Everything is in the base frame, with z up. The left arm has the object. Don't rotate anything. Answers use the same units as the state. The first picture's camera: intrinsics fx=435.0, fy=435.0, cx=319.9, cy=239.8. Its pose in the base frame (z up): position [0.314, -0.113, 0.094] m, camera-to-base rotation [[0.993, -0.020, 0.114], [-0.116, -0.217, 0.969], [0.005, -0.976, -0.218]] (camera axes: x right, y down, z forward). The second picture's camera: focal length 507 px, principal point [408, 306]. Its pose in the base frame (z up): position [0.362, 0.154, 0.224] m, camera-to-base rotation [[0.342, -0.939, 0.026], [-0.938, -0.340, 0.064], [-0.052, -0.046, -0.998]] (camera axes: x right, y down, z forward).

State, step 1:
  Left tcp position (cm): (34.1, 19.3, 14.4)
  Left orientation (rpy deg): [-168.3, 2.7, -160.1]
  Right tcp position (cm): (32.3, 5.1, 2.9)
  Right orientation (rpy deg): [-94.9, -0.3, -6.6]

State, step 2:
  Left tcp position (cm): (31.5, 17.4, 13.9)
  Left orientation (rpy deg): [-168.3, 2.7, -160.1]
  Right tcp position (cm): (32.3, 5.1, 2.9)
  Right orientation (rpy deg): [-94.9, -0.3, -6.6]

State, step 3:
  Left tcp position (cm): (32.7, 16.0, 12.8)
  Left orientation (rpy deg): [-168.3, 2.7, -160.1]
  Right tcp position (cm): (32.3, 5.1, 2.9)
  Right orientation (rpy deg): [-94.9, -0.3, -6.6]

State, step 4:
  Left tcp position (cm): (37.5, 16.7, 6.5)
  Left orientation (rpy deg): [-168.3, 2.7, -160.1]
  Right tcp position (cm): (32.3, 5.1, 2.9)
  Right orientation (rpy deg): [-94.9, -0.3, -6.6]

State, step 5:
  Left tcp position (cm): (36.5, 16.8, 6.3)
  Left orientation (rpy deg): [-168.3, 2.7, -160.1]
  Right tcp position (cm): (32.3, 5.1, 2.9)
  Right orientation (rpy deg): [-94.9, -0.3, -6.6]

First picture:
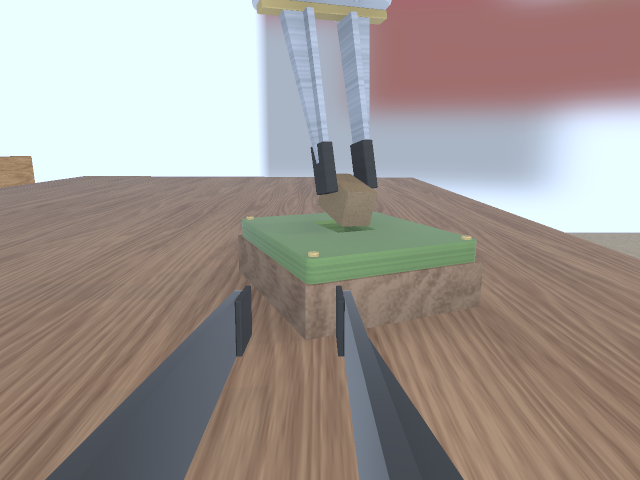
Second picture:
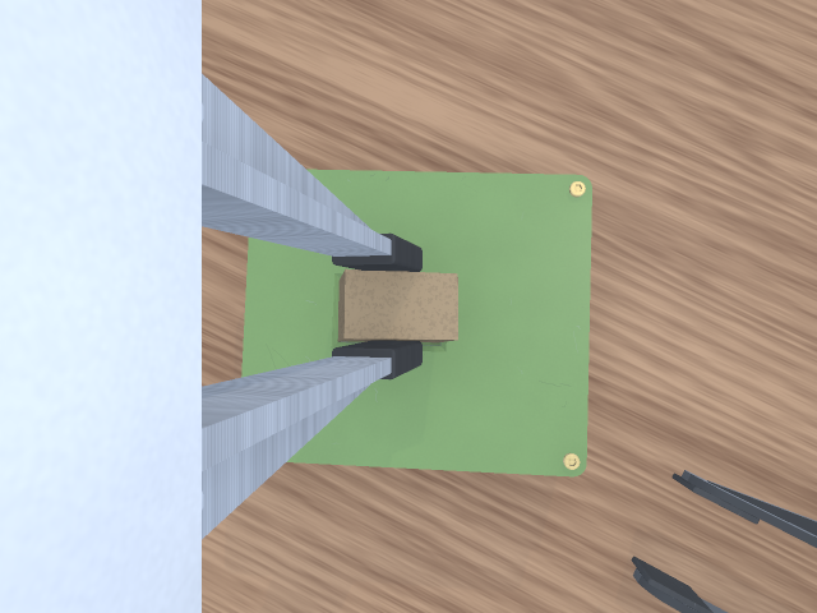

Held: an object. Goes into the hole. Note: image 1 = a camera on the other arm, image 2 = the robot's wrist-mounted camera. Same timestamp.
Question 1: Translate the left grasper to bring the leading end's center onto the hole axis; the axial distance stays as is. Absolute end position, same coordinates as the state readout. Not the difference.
(36.5, 16.8, 6.3)
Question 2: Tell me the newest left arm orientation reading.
[-168.3, 2.7, -160.1]
